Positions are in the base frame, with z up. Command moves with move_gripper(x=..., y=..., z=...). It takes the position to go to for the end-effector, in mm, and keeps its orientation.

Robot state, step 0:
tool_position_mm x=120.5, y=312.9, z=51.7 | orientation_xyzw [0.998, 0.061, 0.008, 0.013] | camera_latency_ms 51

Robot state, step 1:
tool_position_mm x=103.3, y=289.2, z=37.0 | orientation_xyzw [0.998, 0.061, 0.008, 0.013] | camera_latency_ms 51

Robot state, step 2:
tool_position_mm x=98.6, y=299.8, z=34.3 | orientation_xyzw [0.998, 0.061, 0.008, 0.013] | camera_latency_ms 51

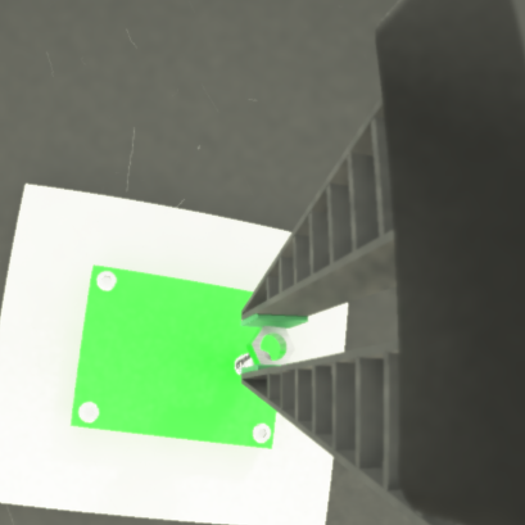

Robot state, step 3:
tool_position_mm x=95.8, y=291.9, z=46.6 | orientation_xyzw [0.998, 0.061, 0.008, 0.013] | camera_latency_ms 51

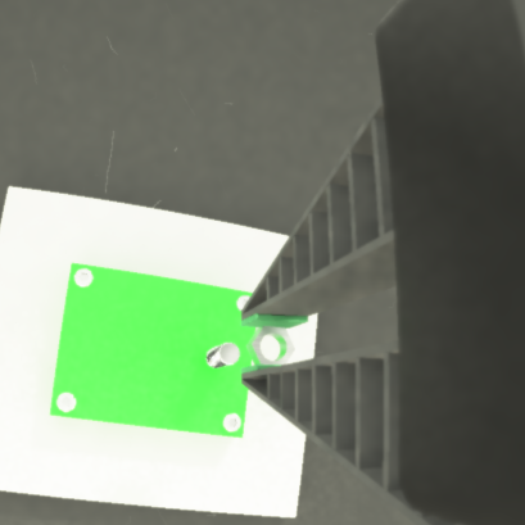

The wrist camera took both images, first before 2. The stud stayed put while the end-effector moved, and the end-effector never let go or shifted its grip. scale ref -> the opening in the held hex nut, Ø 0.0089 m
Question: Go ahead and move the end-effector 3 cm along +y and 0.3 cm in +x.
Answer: move_gripper(x=98.8, y=321.9, z=46.6)
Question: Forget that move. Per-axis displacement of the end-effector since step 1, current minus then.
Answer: x=-7.5, y=2.7, z=9.6
